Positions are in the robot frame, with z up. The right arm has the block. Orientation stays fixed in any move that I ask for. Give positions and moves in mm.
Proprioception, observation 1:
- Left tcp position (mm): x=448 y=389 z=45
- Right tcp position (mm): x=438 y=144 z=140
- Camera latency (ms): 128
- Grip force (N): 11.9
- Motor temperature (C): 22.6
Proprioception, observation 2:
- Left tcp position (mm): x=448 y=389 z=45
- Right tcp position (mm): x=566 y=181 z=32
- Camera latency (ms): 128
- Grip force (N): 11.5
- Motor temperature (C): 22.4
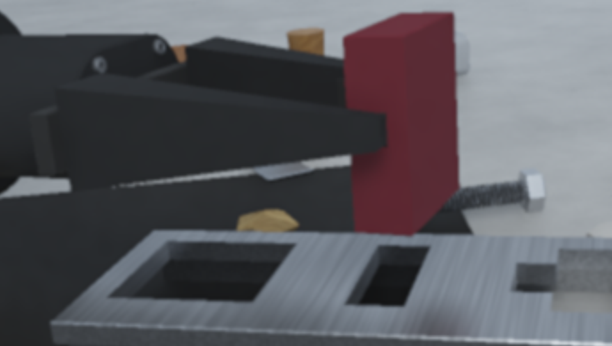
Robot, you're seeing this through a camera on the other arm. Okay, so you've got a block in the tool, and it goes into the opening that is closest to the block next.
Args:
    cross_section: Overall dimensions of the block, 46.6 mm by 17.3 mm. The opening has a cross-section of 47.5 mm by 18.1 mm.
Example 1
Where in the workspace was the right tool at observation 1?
x=438 y=144 z=140

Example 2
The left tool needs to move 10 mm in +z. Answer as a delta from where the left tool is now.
x=0 y=0 z=10

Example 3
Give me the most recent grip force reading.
11.5 N
